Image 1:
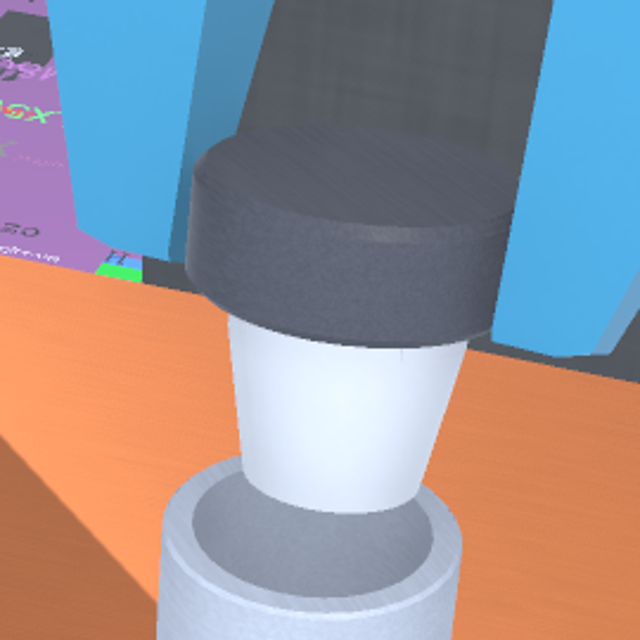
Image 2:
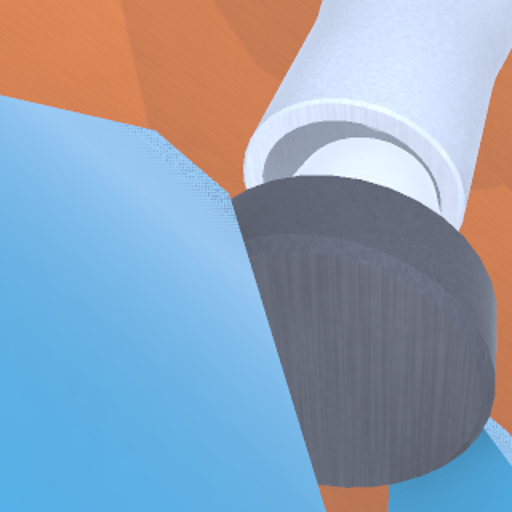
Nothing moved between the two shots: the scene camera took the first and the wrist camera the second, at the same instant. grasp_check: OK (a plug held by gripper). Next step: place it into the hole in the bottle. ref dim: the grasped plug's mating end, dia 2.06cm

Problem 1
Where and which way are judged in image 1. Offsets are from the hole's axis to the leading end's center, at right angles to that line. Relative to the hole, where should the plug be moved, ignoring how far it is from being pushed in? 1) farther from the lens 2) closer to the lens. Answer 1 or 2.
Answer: 2

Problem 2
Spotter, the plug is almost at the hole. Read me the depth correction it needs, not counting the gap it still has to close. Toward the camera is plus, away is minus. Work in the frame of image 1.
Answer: +4 mm

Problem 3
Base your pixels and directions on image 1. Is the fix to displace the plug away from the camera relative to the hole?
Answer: No

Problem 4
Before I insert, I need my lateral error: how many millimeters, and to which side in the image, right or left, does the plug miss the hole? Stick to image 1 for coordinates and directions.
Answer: 1 mm, right

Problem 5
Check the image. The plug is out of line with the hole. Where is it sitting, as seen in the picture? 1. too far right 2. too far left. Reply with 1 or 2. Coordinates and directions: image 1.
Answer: 1

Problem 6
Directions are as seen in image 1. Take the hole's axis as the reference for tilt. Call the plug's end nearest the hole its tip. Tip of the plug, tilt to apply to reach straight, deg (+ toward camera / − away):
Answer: -9°
